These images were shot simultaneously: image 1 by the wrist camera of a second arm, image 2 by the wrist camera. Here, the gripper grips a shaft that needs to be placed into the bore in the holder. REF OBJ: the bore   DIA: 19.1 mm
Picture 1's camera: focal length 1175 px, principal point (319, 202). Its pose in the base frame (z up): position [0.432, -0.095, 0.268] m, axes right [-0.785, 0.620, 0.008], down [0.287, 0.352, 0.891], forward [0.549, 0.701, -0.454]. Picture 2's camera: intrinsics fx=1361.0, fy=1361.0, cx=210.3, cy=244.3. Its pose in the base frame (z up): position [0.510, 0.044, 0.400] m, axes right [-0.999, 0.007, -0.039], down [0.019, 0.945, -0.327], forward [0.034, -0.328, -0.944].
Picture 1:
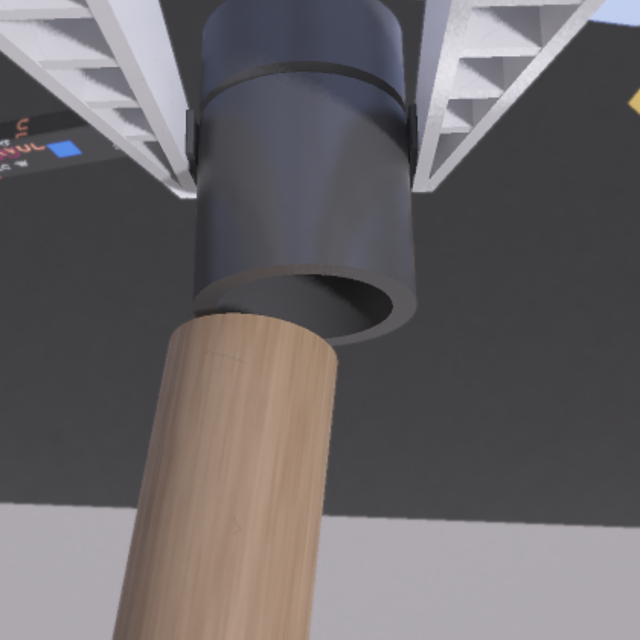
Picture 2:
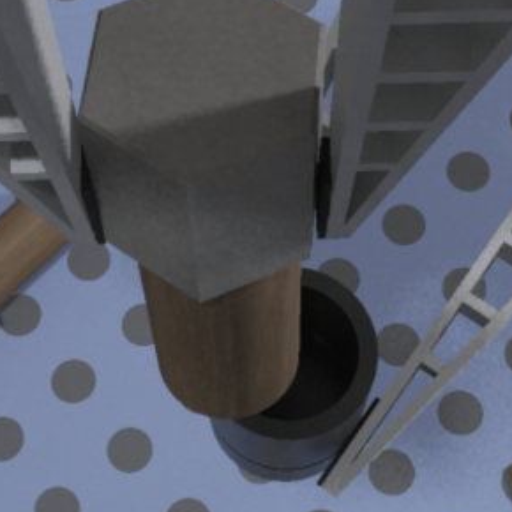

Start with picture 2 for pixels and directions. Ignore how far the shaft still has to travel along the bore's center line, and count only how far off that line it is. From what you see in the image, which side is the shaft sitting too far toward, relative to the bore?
The left
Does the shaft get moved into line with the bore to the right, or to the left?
right
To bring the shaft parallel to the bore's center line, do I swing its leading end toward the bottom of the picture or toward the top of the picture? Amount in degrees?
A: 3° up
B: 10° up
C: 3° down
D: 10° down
B
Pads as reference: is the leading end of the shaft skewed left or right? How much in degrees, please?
right, 1°
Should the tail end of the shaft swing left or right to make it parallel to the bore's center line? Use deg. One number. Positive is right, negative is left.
1
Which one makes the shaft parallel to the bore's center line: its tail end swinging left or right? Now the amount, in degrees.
right, 1°
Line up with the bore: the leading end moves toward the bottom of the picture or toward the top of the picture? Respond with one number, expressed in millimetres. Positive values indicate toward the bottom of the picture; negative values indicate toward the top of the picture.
-0.9
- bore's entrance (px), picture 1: (305, 309)
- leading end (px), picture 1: (253, 354)
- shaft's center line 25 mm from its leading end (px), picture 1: (220, 579)
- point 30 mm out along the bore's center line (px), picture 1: (307, 597)
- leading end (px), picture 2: (228, 353)
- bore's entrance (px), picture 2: (288, 351)
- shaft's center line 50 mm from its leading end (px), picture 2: (210, 150)
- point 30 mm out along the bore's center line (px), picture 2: (293, 286)
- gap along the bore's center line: 3.1 mm
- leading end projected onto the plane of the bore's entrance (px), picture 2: (228, 358)
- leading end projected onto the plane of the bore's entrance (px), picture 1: (253, 328)
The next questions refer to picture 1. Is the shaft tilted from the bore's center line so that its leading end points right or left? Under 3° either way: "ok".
right
